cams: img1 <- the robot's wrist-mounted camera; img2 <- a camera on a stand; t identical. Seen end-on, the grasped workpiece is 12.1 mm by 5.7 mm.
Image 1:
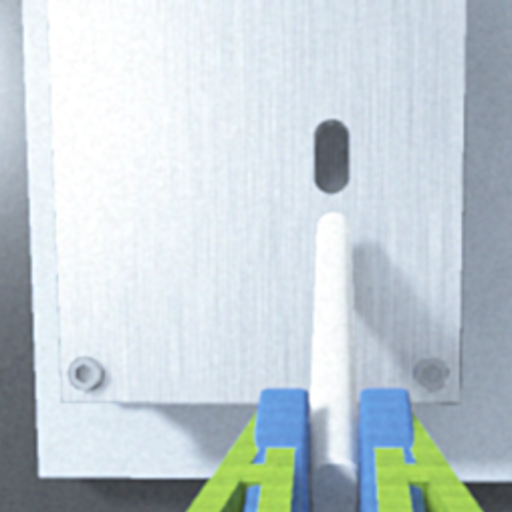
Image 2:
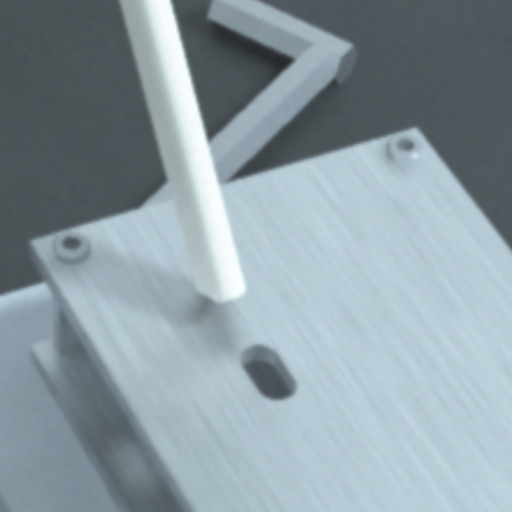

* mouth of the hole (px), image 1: (331, 156)
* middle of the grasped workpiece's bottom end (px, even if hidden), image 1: (334, 245)
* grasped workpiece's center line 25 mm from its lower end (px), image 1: (334, 309)
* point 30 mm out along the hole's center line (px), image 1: (315, 102)
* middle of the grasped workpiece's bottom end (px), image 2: (221, 291)
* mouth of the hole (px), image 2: (268, 372)
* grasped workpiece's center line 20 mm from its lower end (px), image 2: (191, 178)
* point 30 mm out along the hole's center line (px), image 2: (278, 238)
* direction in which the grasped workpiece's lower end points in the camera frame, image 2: [0.24, 0.91, 0.34]
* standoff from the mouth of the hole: 4.0 mm
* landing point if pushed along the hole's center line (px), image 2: (220, 309)
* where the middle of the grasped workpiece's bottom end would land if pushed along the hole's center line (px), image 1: (336, 249)
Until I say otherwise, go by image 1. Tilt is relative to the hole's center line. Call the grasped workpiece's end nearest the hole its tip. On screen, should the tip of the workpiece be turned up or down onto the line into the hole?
down
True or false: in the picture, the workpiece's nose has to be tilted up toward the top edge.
False
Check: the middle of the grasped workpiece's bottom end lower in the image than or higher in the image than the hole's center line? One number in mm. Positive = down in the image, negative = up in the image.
16.2
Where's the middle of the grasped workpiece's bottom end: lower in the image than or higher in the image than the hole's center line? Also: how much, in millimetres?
16.2 mm lower
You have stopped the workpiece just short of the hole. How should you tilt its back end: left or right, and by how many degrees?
Left, 4°
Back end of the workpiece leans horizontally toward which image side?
Right
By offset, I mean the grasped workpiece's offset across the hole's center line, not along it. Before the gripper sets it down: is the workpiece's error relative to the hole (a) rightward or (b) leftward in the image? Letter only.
a
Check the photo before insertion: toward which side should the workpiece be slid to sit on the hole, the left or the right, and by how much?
The left, 0.9 mm
